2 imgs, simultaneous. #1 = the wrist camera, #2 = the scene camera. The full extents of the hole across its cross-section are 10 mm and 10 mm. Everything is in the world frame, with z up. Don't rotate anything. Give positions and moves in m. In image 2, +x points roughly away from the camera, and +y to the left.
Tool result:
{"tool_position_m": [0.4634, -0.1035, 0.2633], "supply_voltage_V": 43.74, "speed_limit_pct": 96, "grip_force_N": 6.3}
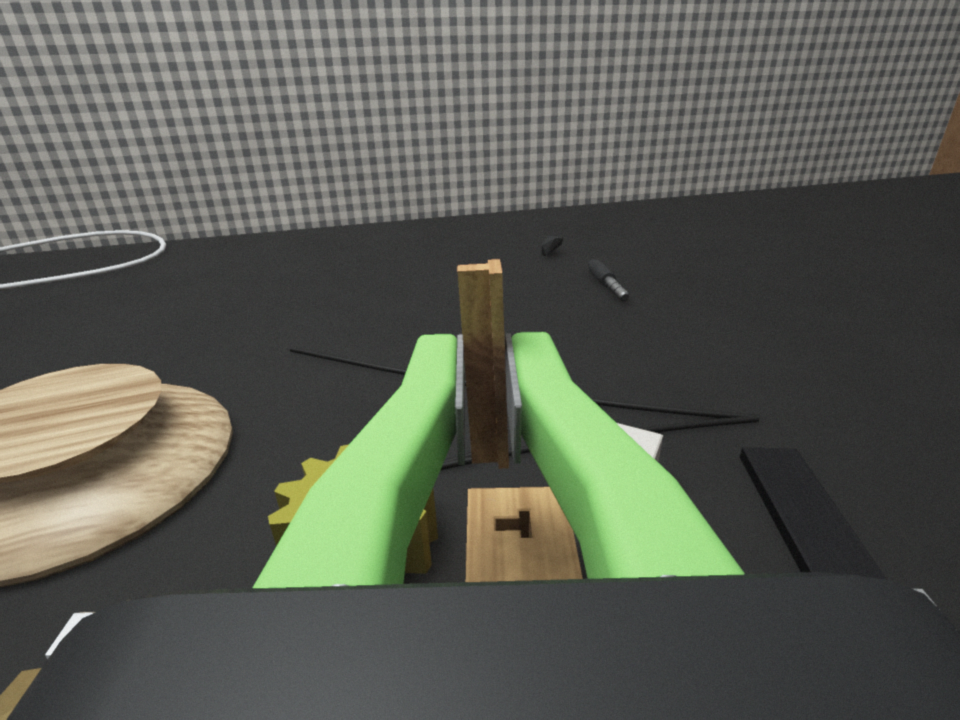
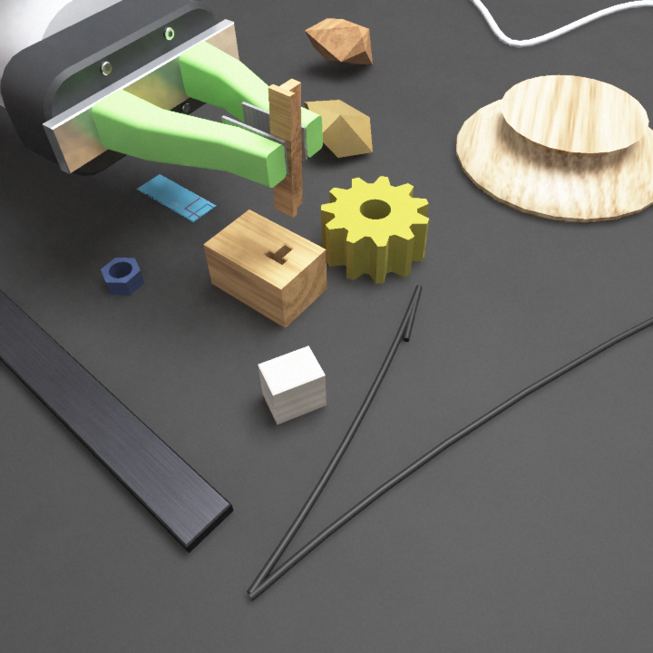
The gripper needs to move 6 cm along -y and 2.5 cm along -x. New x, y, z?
[0.4384, -0.1635, 0.2633]
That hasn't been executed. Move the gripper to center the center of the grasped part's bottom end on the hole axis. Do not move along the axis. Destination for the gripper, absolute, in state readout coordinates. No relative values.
[0.4599, -0.0979, 0.2633]
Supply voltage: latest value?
43.74 V
